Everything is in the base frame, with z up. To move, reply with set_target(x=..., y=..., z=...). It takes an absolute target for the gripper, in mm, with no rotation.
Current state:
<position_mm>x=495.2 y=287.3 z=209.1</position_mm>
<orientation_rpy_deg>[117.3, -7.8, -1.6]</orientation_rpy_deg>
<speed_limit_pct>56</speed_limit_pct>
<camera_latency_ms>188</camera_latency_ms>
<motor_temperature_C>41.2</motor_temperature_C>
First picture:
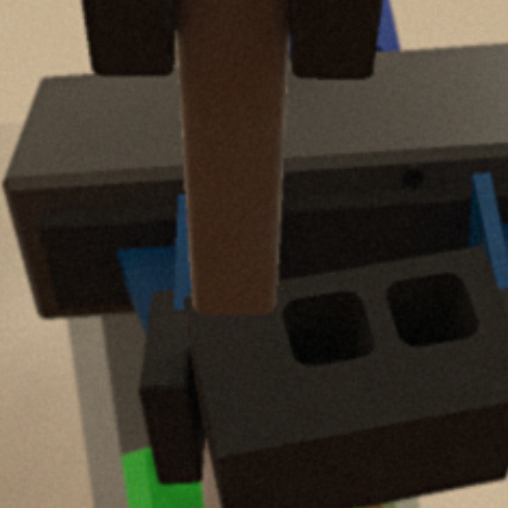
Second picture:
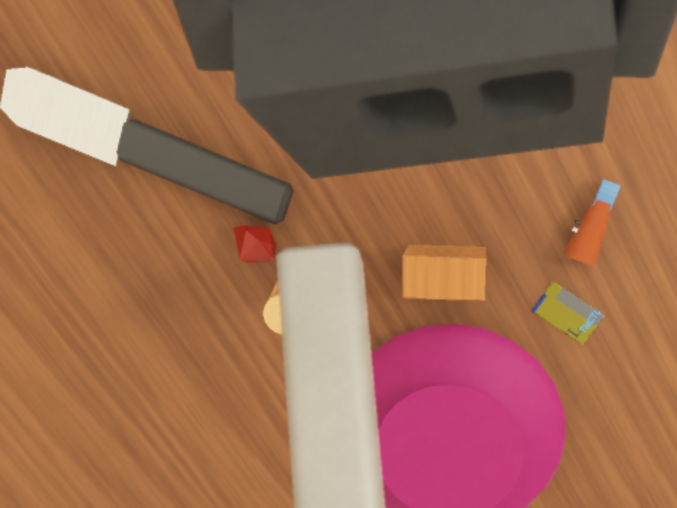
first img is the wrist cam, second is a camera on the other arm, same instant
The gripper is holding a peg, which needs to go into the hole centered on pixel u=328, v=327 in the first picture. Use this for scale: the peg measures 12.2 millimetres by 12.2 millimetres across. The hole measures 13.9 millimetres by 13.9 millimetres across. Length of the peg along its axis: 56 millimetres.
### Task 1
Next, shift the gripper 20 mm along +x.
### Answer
set_target(x=515.2, y=287.3, z=209.1)
